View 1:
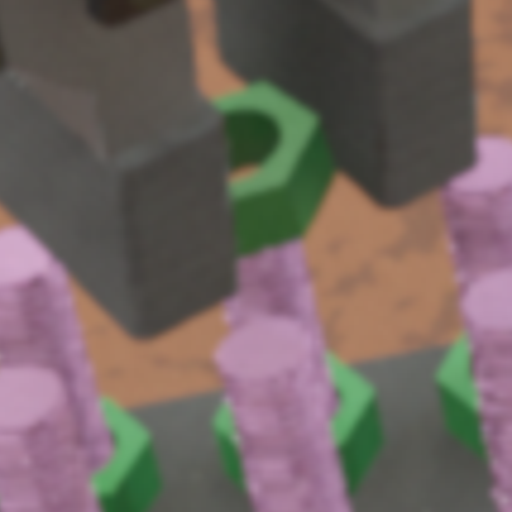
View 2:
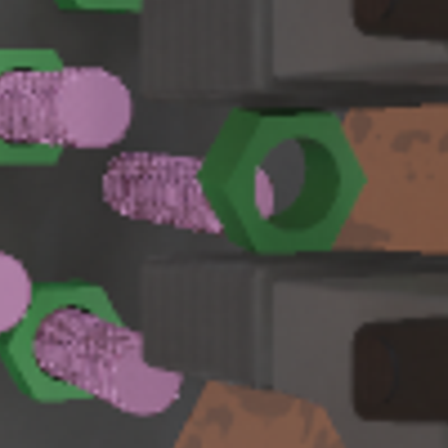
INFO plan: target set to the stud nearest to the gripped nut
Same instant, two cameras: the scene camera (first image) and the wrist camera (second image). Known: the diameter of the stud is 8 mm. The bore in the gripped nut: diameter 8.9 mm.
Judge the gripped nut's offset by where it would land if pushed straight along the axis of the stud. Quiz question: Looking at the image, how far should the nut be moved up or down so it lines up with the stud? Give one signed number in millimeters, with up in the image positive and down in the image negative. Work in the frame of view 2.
-3.1 mm

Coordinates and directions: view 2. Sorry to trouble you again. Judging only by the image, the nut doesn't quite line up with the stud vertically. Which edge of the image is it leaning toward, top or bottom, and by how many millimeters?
Top, 3.1 mm

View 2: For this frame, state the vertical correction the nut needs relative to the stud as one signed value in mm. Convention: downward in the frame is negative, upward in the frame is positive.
-3.1 mm

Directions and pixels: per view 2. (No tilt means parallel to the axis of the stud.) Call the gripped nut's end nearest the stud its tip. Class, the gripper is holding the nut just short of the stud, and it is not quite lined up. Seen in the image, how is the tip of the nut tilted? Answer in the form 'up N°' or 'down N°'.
up 7°

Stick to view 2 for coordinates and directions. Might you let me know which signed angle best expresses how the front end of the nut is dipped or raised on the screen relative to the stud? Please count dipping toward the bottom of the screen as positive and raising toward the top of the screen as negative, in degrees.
-7°

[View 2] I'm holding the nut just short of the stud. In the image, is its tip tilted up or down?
Up

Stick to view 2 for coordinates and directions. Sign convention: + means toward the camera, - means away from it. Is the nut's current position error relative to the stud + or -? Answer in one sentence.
The error is +.

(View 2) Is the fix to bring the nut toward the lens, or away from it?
Away from the lens, 3.7 mm.

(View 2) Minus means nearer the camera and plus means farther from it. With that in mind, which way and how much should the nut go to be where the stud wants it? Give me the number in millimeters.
+3.7 mm
